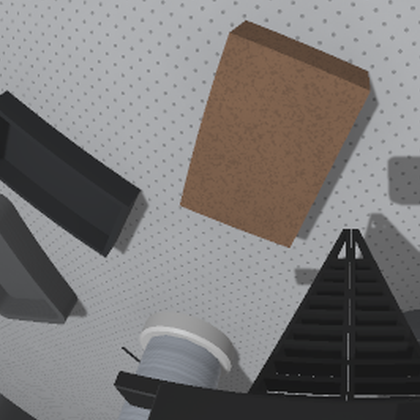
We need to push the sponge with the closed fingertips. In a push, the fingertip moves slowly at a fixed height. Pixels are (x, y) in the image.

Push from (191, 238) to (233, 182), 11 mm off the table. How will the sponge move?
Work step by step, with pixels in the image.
In the image, it goes mostly up.
The center of mass is at (267, 141).
The push's line passes through the center of mass.
Pushing up, through the center of mass, slides it with almost no turn.
Answer: It slides along with almost no turn.
